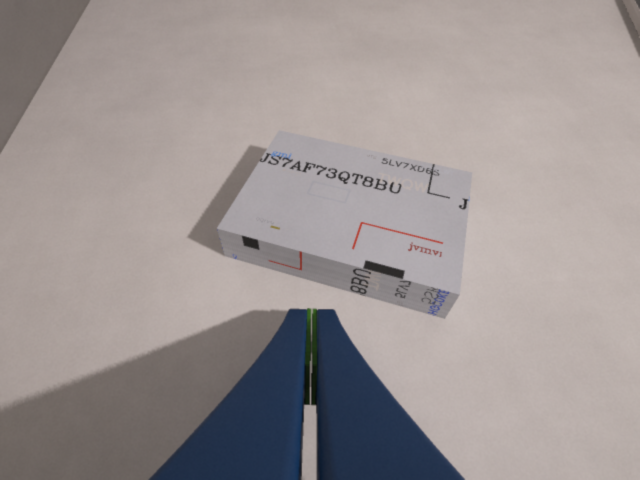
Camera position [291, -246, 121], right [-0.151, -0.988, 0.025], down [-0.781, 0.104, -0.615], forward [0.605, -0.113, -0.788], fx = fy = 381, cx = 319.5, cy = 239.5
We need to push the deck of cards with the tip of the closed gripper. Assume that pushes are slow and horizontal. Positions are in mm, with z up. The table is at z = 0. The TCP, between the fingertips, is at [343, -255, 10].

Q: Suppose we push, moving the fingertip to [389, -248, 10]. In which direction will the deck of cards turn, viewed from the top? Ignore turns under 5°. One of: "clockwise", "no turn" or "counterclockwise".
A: clockwise

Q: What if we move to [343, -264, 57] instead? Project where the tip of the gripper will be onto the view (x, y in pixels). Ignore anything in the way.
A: [355, 224]
